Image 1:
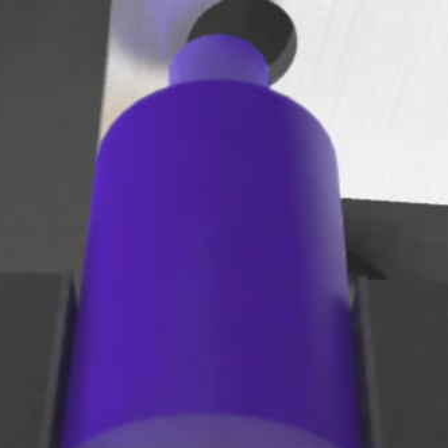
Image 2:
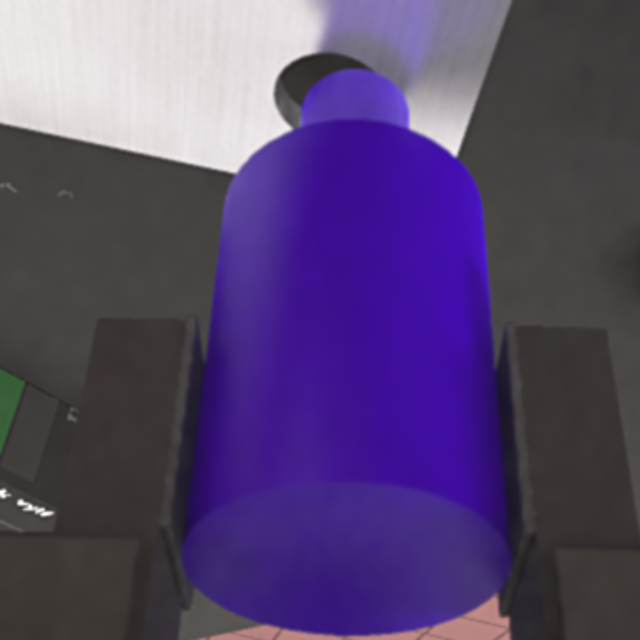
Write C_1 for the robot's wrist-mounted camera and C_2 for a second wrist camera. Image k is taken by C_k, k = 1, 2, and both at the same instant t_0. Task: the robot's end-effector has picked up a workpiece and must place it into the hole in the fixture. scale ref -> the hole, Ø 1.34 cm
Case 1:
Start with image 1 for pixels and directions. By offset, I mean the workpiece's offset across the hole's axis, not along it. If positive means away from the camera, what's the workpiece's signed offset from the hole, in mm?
+0.9 mm

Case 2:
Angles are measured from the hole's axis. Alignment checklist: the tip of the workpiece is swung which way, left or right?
right

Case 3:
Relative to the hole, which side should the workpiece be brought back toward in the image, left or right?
Right

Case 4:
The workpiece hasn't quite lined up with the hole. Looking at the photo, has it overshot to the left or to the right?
It has overshot to the left.

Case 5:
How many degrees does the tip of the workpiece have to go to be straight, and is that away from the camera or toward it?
3°, away from the camera

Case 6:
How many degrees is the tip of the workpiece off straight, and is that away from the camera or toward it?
3°, toward the camera
